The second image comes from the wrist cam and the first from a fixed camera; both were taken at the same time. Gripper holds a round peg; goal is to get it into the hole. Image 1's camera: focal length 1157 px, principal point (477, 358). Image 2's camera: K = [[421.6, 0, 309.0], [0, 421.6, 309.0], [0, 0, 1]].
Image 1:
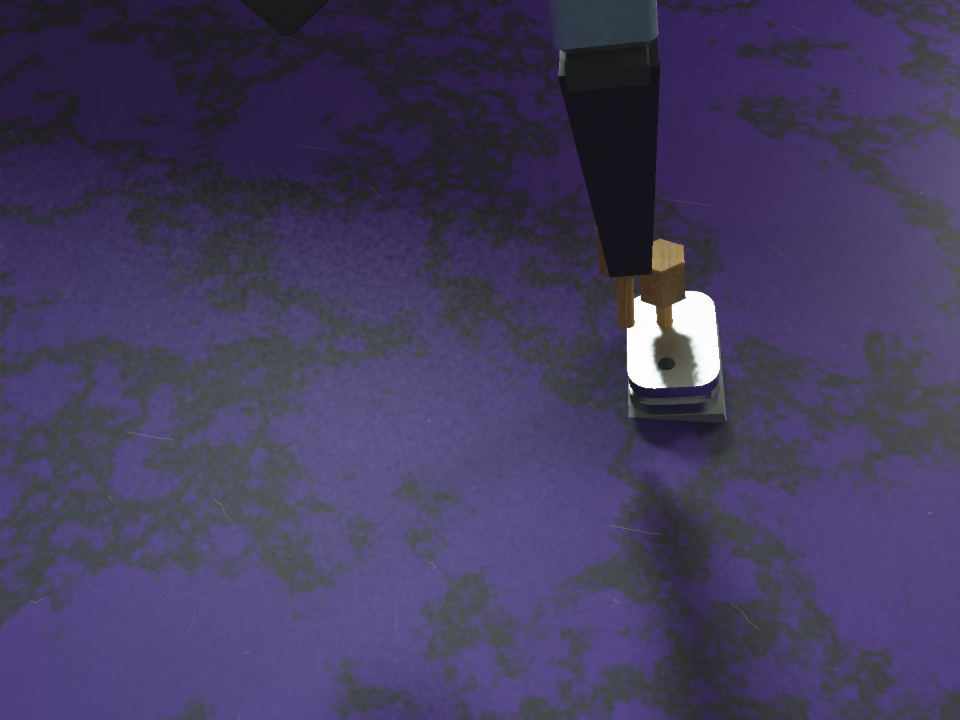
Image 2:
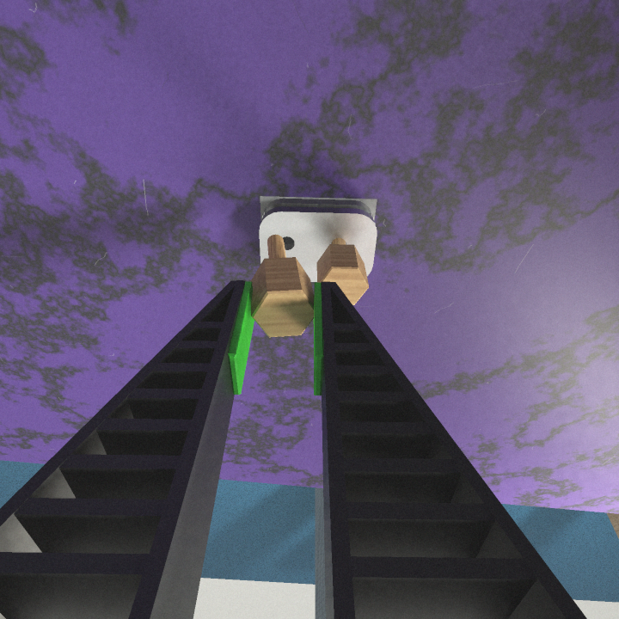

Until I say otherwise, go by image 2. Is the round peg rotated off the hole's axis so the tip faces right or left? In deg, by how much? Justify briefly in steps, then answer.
Tip at (275, 241)
30 mm back along its center line: (281, 289)
If it were straight, that would be at (268, 287)
The difference has a component of 13.6 px right
At about 3.35 px/mm, that's 13.6 / 3.35 = 4.1 mm
Its rear end leans asin(4.1 / 30) = 8° that way, so its tip points left
=> left, 8°
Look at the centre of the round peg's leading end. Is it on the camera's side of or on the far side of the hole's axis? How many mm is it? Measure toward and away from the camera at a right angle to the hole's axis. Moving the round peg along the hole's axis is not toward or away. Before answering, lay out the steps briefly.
Image 2: tip at (275, 241), hole at (287, 243)
Image 1: tip at (626, 323), hole at (666, 363)
Let g be the gap along the axis, d the offset away from image 2's camera, and s the offset to the right in image 2
s ≈ -4.6 mm
In image 2 it looks 0.0 mm out along the axis: 0.45 g + 0.89 d + 0.02 s = 0.0
In image 1 it looks 14.8 mm out along the axis: 0.68 g - 0.11 d + 0.73 s = 14.8
Solving: g = 24.7 mm, d = -12.4 mm
=> camera's side, 12.4 mm
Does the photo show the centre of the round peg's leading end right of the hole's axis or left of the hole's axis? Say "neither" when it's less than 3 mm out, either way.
left
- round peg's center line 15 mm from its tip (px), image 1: (624, 288)
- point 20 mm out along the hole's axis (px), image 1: (664, 324)
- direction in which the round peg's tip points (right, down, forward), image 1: [0.11, 0.77, 0.62]
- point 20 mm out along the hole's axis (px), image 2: (284, 267)
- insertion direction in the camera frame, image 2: [0.01, -0.58, 0.81]
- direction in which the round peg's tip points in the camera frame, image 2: [-0.13, -0.61, 0.79]
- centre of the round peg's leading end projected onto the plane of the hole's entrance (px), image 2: (279, 214)
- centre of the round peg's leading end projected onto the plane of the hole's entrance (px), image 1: (630, 371)
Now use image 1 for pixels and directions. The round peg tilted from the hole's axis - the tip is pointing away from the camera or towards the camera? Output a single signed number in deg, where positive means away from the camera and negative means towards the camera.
-8
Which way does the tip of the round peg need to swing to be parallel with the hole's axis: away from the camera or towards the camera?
away
